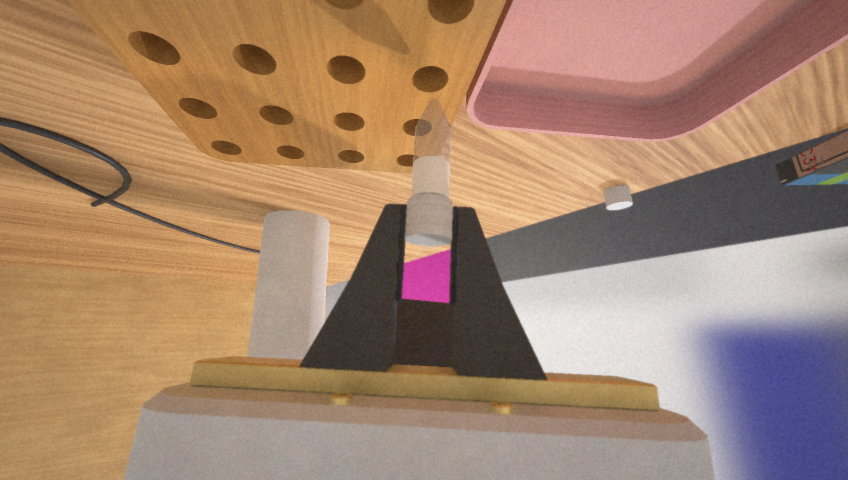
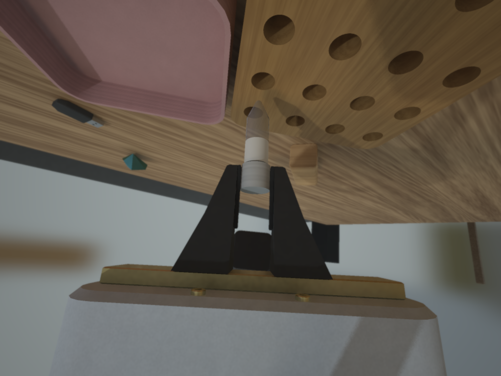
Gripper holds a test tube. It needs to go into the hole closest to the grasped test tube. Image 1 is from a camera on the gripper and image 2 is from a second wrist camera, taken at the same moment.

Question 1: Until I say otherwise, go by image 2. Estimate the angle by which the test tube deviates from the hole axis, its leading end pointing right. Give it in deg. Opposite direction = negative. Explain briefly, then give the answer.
Leading end at (258, 102)
30 mm back along its center line: (256, 155)
If it were straight, that would be at (252, 155)
The difference has a component of 4.0 px right
At about 2.09 px/mm, that's 4.0 / 2.09 = 1.9 mm
Its tail end leans asin(1.9 / 30) = 4° that way, so its leading end points left
So: -4

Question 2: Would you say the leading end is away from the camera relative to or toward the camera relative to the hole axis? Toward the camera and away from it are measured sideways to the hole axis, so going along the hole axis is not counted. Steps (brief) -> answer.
Image 2: leading end at (258, 102), hole at (263, 81)
Image 1: leading end at (434, 101), hole at (430, 79)
Let g be the gap along the axis, d the offset away from image 2's camera, and s the offset to the right in image 2
s ≈ -1.0 mm
In image 2 it looks 9.7 mm out along the axis: 0.75 g + 0.66 d = 9.7
In image 1 it looks 6.4 mm out along the axis: 0.75 g - 0.66 d - 0.05 s = 6.4
Solving: g = 10.7 mm, d = 2.5 mm
So: Away

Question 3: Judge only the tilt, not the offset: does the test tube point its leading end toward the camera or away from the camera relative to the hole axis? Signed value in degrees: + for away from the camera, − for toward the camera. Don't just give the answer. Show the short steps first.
If it were straight, the test tube would be seen about 53° from end-on
It's seen about 53° from end-on
Its tail end leans 53 - 53 = 0°
So: 0

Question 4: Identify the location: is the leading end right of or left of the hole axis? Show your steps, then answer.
Leading end at (258, 102), hole at (263, 81)
Gap along the axis ≈ 10.7 mm
Pushed straight in, it lands at (260, 84)
Its miss has a component of 1.9 px left
Scale that way ≈ 1.91 px/mm
Offset = 1.9 / 1.91 = 1.0 mm
So: Left
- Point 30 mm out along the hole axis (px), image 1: (432, 158)
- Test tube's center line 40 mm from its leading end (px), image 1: (429, 217)
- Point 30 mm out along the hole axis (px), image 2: (257, 133)
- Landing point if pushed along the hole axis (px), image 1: (433, 74)
